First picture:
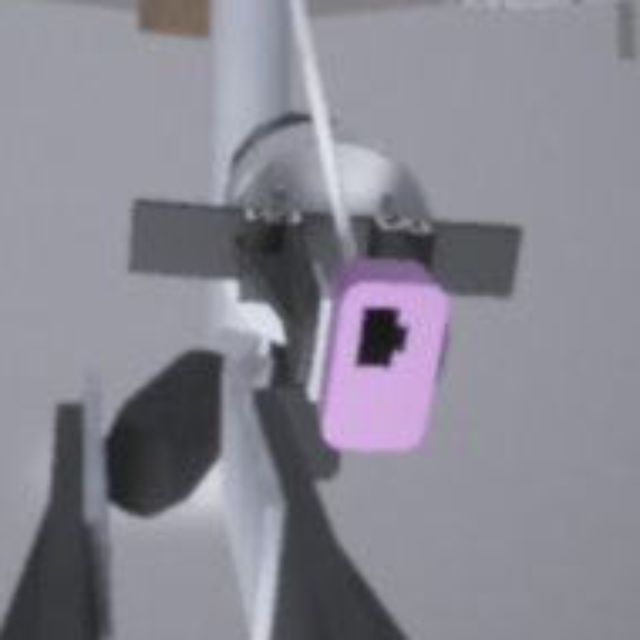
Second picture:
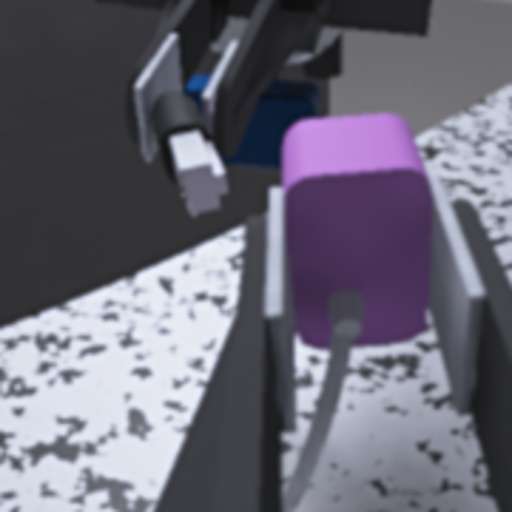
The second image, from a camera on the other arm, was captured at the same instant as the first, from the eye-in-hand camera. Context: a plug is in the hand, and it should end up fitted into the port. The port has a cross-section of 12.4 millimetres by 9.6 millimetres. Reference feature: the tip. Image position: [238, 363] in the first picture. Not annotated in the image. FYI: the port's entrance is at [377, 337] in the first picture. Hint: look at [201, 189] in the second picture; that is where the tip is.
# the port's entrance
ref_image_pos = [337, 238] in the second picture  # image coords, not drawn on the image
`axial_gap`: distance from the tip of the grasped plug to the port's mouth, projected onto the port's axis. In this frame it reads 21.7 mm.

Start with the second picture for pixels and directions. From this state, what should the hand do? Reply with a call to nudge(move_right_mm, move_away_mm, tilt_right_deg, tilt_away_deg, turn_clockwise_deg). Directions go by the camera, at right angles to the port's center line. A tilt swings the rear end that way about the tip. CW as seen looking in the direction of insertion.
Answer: nudge(26.3, -5.6, 18, -2, -2)
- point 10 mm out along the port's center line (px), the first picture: [386, 357]
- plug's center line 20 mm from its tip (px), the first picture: [193, 413]
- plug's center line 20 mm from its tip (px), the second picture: [184, 146]
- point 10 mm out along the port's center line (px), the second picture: [334, 207]
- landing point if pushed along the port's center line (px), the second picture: [187, 254]
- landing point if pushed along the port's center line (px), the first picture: [239, 318]
